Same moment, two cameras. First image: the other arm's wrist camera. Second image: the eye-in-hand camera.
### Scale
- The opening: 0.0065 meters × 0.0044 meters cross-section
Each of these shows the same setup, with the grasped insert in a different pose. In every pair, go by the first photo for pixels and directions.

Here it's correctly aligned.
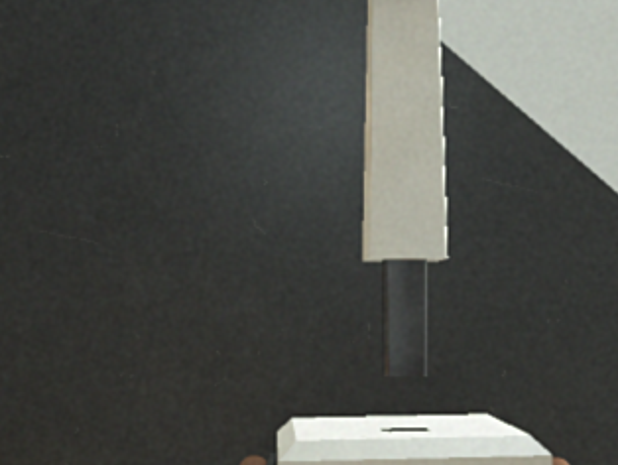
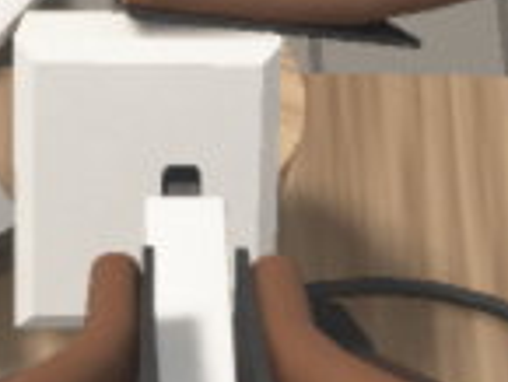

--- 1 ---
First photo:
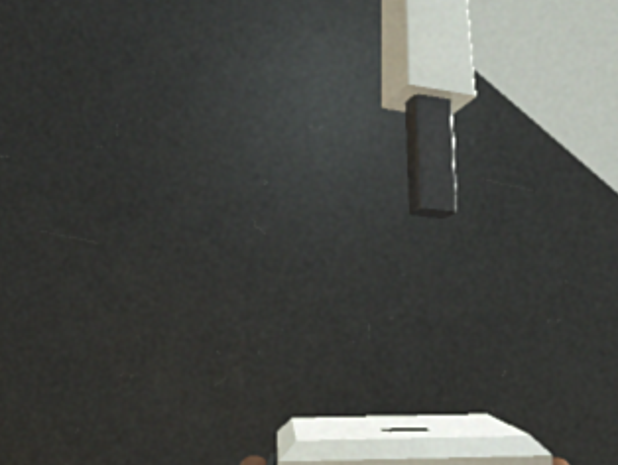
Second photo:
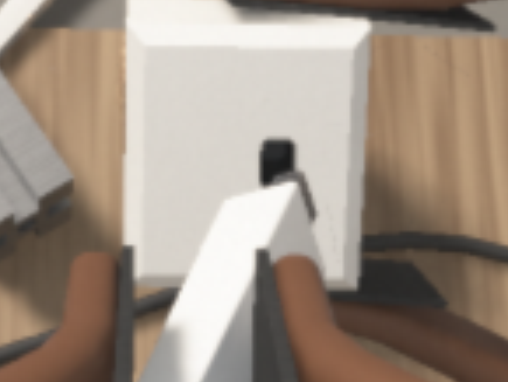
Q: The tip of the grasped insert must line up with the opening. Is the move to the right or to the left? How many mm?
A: left, 3.8 mm
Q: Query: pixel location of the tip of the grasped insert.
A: (433, 213)
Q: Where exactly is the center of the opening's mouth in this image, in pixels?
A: (405, 429)
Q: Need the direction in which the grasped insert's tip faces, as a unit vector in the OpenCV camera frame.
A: [0.03, 0.99, -0.11]

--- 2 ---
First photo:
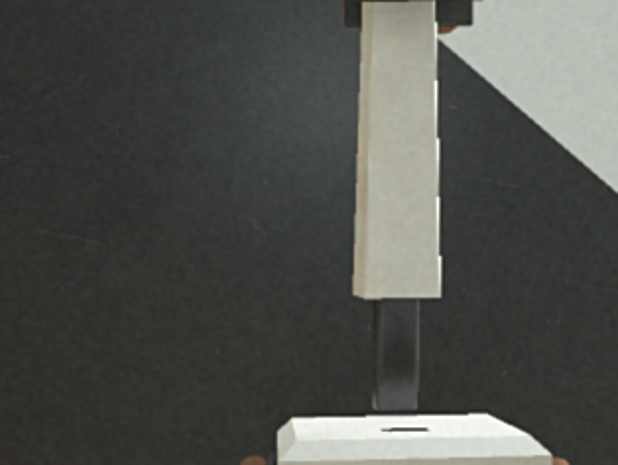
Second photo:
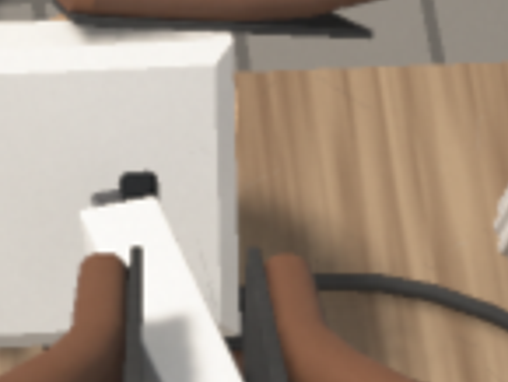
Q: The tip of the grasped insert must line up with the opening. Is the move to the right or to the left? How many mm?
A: right, 1.3 mm
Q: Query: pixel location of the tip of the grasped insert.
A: (394, 408)
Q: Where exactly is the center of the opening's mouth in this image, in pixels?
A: (405, 429)
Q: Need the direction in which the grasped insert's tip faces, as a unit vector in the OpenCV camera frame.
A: [0.00, 0.98, 0.17]

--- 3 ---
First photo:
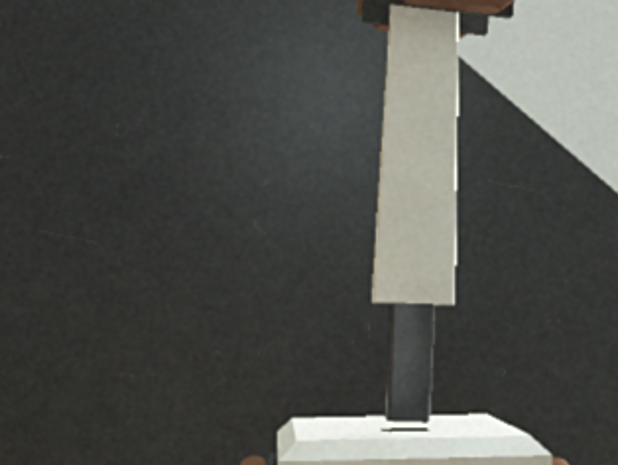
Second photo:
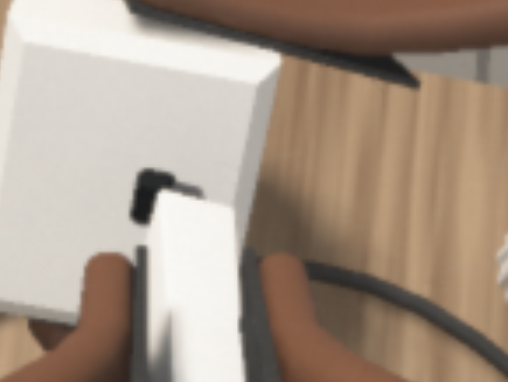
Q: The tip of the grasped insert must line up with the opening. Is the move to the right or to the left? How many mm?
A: left, 0.3 mm
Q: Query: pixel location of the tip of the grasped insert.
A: (407, 421)
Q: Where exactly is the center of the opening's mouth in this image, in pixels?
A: (405, 429)
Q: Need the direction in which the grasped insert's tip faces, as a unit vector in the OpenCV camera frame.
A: [-0.04, 1.00, 0.09]

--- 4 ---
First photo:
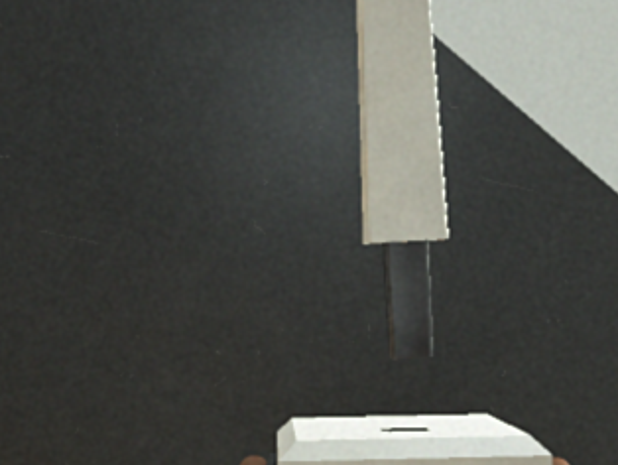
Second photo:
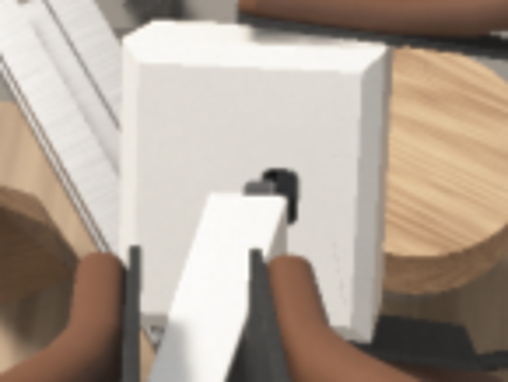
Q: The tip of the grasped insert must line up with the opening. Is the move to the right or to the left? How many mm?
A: left, 0.8 mm
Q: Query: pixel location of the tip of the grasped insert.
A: (410, 356)
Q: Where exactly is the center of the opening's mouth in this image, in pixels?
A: (405, 429)
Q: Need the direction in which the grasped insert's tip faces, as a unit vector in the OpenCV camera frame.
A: [0.06, 0.99, 0.14]

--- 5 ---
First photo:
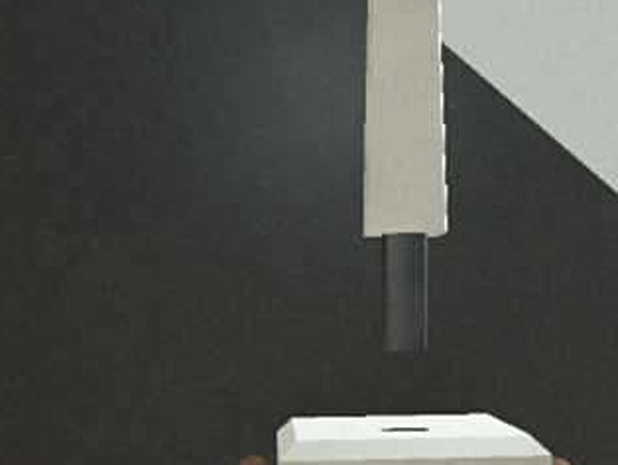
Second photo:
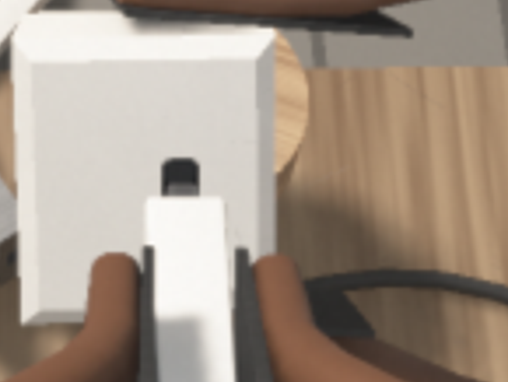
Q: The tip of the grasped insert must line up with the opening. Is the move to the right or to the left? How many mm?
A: 0.0 mm
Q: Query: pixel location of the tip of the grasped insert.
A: (404, 350)
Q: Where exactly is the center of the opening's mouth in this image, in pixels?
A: (405, 429)
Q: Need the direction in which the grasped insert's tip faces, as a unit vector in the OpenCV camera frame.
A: [0.01, 1.00, 0.10]
